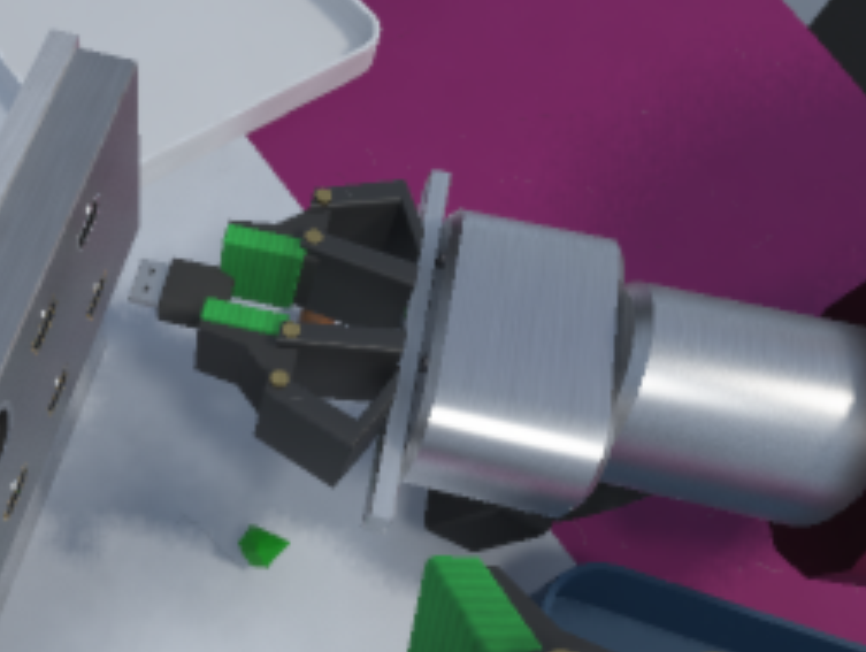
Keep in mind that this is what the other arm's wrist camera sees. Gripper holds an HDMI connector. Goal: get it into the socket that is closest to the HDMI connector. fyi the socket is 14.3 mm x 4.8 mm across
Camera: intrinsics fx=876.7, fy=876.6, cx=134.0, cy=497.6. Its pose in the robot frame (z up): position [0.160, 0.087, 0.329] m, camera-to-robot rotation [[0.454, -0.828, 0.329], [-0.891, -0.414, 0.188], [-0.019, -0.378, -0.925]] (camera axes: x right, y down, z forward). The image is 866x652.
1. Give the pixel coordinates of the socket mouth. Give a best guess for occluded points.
(96, 298)
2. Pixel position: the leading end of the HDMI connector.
(134, 281)
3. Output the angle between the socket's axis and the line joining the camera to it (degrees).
76
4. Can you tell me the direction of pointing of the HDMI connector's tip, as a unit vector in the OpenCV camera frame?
[-0.96, -0.24, 0.12]
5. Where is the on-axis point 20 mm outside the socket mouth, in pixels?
(163, 316)
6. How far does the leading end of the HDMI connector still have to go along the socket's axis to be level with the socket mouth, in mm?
8.9 mm
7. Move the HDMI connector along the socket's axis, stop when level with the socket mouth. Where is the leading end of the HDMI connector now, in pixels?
(105, 274)
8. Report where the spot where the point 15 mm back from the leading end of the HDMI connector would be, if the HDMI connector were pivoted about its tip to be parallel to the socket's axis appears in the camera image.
(184, 295)
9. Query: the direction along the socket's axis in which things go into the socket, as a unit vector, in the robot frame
[-0.15, 0.99, 0.00]
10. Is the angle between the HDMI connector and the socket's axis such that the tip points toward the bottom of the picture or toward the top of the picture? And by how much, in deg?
2 deg down
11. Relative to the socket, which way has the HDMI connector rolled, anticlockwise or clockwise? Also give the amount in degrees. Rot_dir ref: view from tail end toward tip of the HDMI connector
Hard to tell from this view: probably between 27 deg clockwise and 6 deg anticlockwise. A closer look or another angle would help.
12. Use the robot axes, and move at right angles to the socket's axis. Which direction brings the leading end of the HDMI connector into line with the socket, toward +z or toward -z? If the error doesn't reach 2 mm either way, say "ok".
ok
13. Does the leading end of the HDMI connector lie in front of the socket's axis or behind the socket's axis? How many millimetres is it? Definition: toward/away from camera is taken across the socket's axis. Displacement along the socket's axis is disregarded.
Hard to tell from this view: somewhere between 4.0 mm in front and 14.0 mm behind. A closer look or another angle would help.
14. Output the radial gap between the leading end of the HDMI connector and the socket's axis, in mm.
8.2
